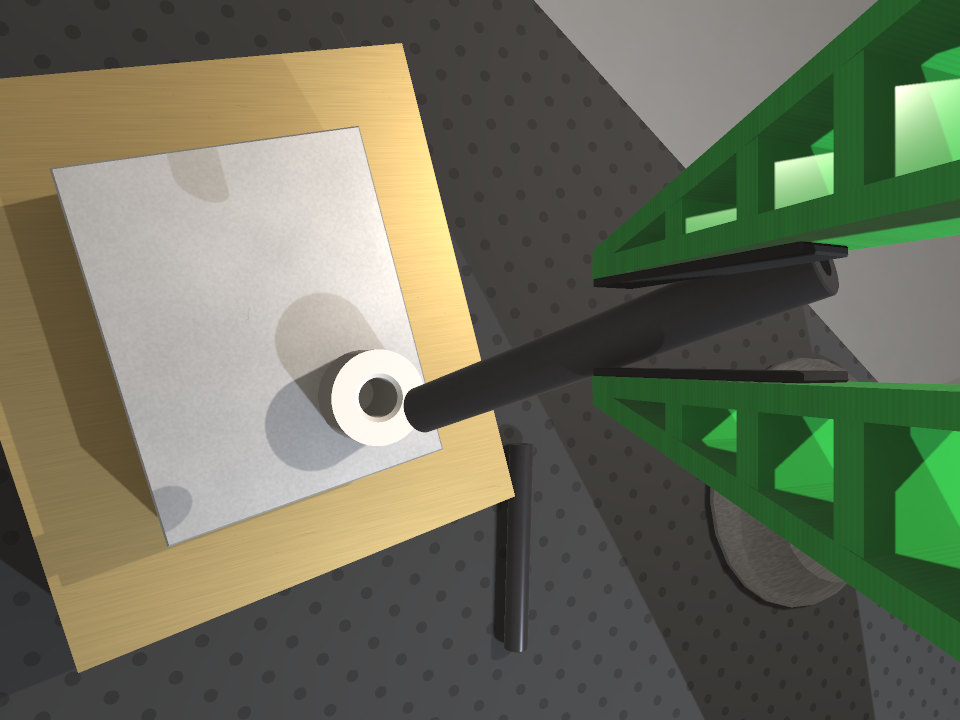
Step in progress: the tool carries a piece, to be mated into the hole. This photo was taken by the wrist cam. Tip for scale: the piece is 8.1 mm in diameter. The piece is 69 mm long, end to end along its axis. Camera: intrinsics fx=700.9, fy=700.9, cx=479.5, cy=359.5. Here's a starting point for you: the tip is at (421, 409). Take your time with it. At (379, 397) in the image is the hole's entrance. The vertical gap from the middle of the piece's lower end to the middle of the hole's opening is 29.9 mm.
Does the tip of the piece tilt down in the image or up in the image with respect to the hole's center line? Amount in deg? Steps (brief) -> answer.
Tip at (421, 409)
50 mm back along its center line: (674, 316)
If it were straight, that would be at (579, 438)
The difference has a component of 146.0 px up in the image
At about 8.33 px/mm, that's 146.0 / 8.33 = 17.5 mm
Its rear end leans asin(17.5 / 50) = 20° that way, so its tip points down in the image
=> Down, 20°

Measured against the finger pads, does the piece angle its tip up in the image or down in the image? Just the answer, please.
Down

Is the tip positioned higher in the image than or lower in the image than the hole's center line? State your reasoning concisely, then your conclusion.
Tip at (421, 409), hole at (379, 397)
Gap along the axis ≈ 29.9 mm
Pushed straight in, it lands at (372, 400)
Its miss has a component of 4.1 px down in the image
Scale that way ≈ 4.69 px/mm
Offset = 4.1 / 4.69 = 0.9 mm
=> Lower

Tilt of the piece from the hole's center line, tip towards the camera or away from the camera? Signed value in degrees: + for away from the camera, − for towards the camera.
-19

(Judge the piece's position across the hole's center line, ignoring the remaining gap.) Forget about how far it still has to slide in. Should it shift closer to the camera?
No

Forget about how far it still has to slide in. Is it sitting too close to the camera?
Yes

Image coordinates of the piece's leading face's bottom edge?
(422, 432)

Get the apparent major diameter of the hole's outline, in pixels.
40 px

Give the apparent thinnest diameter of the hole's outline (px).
38 px

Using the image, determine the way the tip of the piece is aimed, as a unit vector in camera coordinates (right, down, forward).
[-0.70, 0.29, 0.65]

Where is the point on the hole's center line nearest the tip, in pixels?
(429, 406)

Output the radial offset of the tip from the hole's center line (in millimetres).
1.6 mm
